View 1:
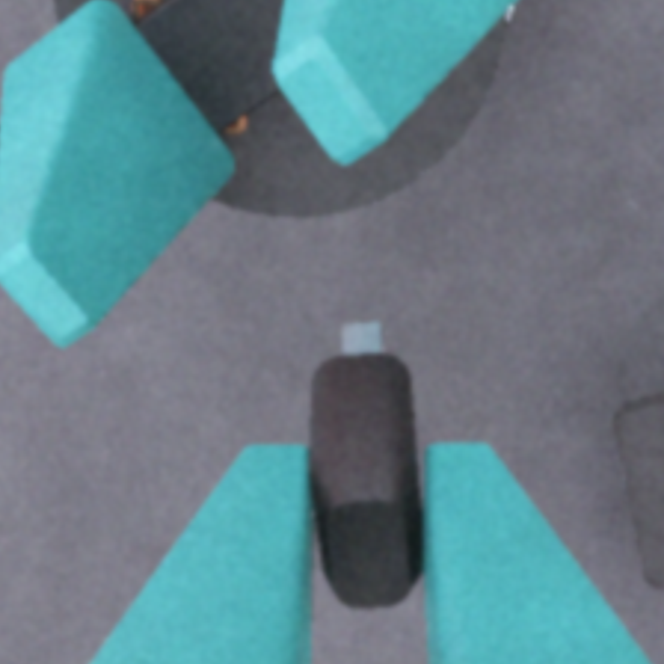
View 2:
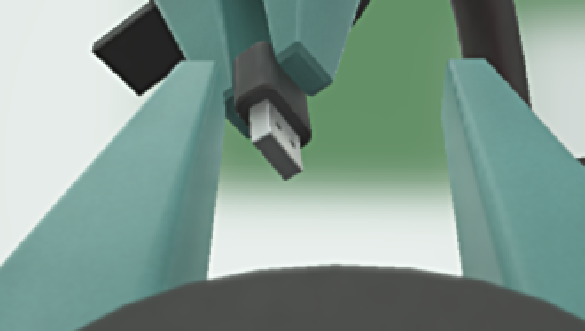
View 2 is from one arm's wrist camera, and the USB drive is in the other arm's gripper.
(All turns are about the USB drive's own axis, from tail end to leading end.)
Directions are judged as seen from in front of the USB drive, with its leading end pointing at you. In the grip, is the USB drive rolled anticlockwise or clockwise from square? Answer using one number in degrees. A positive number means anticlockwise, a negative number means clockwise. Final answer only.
-5

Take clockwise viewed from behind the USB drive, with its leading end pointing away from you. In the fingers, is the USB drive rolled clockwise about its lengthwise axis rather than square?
No
